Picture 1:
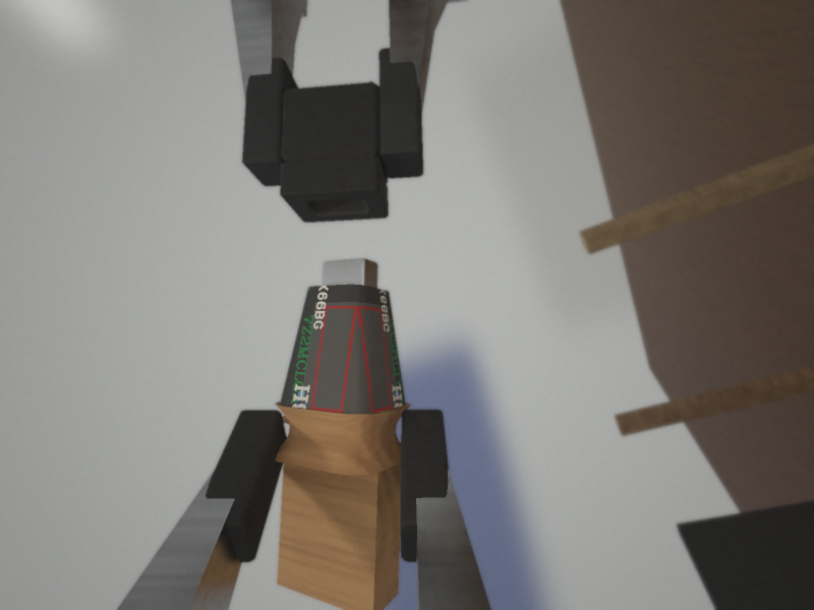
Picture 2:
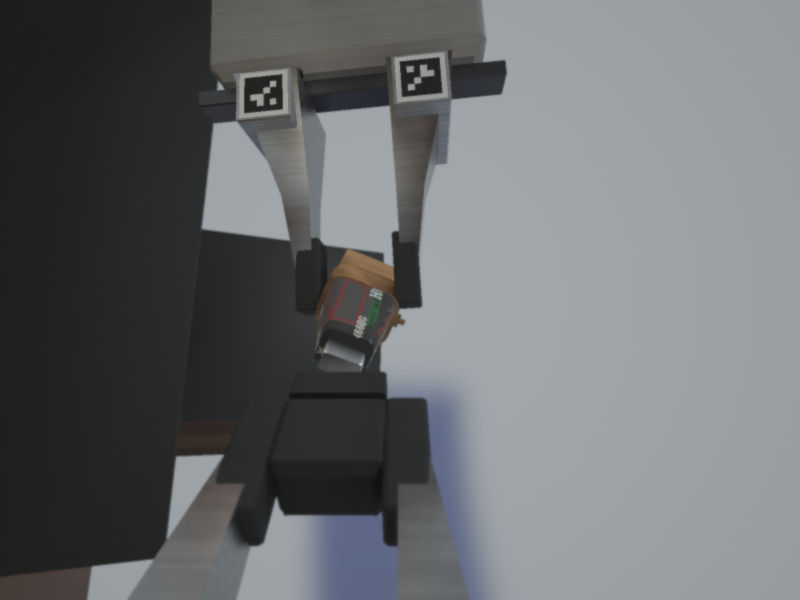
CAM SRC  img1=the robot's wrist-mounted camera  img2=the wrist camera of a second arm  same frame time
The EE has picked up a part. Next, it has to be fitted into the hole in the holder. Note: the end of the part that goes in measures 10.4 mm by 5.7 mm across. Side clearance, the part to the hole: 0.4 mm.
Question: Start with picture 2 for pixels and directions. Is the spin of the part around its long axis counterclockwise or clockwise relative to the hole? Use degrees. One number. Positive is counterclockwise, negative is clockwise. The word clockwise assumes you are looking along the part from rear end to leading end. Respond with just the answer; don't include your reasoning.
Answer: 21.9

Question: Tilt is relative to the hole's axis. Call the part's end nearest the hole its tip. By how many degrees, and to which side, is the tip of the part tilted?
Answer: 4.4° to the left

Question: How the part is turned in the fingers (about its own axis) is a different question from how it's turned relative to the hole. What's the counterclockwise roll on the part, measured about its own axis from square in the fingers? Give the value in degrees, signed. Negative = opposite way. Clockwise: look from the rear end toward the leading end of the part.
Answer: 27.3

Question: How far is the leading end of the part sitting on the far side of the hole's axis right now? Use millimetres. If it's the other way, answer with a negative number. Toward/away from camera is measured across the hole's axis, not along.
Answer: 2.0

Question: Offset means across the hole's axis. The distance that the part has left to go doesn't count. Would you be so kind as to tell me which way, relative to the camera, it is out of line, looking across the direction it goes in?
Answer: Away from the camera

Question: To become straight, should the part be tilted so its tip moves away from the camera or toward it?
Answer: It should be tilted so its tip moves away from the camera.

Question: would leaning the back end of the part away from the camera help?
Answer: no
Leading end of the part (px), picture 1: [350, 262]
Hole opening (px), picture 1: [337, 207]
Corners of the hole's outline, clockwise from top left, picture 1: [305, 202], [361, 199], [367, 212], [315, 215]
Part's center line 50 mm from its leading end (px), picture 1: [339, 519]
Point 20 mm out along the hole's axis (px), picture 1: [336, 304]
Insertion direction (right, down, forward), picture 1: [-0.02, -0.98, 0.19]
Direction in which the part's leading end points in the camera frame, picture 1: [0.03, -1.00, 0.09]
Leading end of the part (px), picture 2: [339, 367]
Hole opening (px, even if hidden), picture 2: [343, 395]
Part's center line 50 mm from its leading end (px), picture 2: [366, 283]
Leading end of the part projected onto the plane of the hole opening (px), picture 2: [333, 400]
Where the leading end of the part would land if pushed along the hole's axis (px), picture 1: [350, 210]
